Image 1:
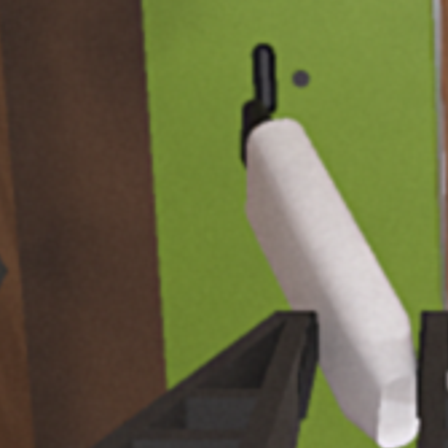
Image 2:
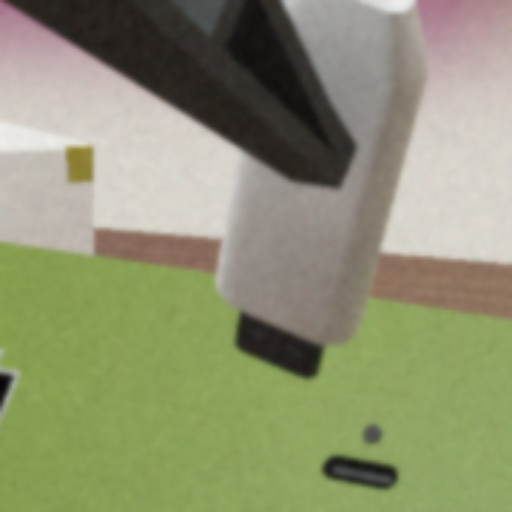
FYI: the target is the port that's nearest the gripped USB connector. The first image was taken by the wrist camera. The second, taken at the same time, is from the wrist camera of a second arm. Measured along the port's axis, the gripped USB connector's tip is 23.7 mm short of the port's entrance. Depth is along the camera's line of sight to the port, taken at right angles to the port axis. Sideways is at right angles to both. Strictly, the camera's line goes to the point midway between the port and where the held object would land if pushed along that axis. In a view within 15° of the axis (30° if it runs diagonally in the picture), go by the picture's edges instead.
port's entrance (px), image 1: (264, 79)
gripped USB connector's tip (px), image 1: (251, 130)
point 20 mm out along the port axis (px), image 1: (244, 122)
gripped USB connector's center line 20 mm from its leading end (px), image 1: (315, 252)
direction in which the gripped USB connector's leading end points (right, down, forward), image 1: [-0.39, -0.56, 0.73]
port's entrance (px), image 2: (359, 472)
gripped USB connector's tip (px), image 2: (276, 357)
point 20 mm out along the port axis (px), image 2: (287, 387)
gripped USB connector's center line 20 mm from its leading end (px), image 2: (311, 199)
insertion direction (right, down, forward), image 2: [0.34, 0.36, 0.87]
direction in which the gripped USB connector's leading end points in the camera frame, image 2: [-0.18, 0.57, 0.80]
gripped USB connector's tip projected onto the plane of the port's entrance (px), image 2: (362, 461)
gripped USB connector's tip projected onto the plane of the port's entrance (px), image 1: (275, 78)
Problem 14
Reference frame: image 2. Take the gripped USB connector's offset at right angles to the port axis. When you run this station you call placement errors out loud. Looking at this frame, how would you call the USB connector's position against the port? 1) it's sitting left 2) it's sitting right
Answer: 2
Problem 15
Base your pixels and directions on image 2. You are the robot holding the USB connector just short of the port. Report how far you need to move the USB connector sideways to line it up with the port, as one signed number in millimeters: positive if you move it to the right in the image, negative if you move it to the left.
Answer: -0.9 mm
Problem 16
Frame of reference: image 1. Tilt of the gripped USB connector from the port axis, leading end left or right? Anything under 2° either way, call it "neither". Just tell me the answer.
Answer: left
